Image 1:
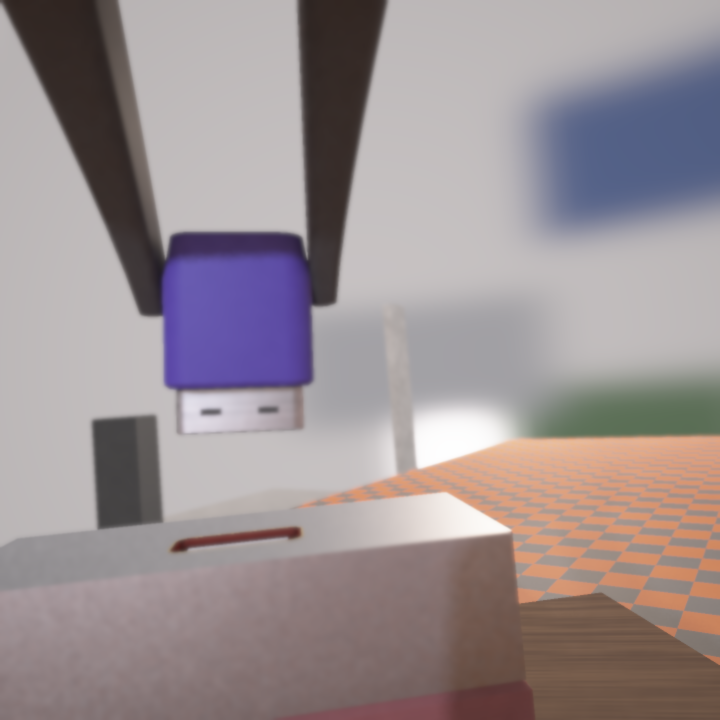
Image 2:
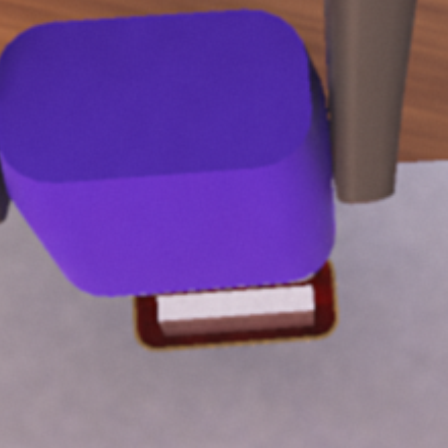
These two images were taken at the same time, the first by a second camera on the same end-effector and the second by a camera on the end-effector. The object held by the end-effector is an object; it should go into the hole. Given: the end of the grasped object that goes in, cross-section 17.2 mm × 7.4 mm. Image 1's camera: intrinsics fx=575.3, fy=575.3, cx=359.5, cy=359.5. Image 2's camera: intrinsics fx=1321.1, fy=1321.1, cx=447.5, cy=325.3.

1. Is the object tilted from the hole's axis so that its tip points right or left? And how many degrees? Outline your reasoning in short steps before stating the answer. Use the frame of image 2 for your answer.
Tip at x=206, y=245
20 mm back along its center line: x=170, y=142
If it were straight, that would be at x=185, y=142
The difference has a component of 15.1 px left
At about 15.84 px/mm, that's 15.1 / 15.84 = 1.0 mm
Its rear end leans asin(1.0 / 20) = 3° that way, so its tip points right
Final answer: Right, 3°

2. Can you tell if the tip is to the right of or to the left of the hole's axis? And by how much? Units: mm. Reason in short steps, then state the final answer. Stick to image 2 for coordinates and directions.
Tip at x=206, y=245, hole at x=235, y=300
Gap along the axis ≈ 14.9 mm
Pushed straight in, it lands at x=217, y=300
Its miss has a component of 18.2 px left
Scale that way ≈ 11.32 px/mm
Offset = 18.2 / 11.32 = 1.6 mm
Final answer: Left, 1.6 mm
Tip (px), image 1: x=242, y=430
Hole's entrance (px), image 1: x=238, y=539
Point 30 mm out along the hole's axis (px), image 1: x=223, y=325
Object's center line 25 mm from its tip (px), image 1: x=238, y=255
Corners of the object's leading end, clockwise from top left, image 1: x=174, y=435, x=184, y=431, x=302, y=427, x=304, y=430
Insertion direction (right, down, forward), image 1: [0.08, 1.00, -0.05]
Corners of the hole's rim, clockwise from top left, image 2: x=133, y=265, x=330, y=253, x=337, y=335, x=137, y=349
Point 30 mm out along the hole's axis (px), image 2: x=215, y=171
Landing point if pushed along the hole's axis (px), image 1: x=249, y=537
